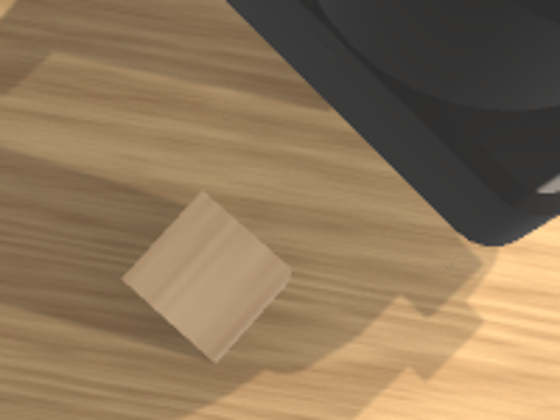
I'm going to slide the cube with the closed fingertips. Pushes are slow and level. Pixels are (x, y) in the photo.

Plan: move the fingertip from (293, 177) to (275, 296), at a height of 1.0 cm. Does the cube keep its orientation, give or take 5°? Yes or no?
No

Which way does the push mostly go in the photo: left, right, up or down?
down
